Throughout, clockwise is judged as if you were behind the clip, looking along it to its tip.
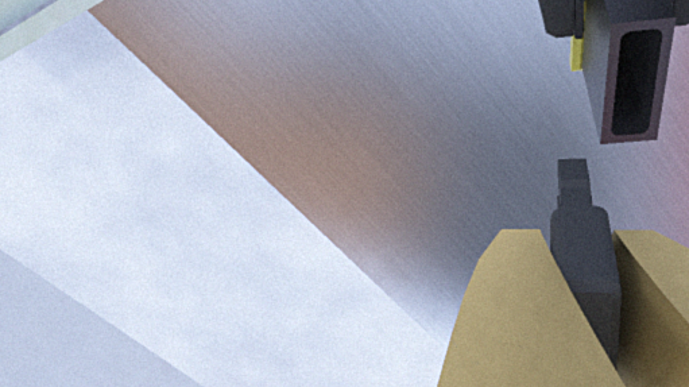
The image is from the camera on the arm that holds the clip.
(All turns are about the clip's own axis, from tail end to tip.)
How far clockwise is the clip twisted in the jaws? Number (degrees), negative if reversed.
-5

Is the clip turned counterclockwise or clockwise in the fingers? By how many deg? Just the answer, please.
Counterclockwise, 5°
